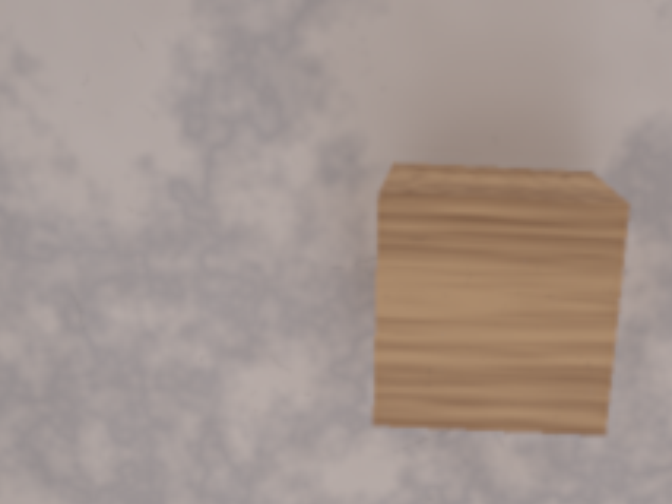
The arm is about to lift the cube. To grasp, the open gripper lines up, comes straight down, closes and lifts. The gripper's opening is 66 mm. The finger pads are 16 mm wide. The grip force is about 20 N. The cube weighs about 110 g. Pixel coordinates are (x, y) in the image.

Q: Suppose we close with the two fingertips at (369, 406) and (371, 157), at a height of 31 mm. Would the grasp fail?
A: No.
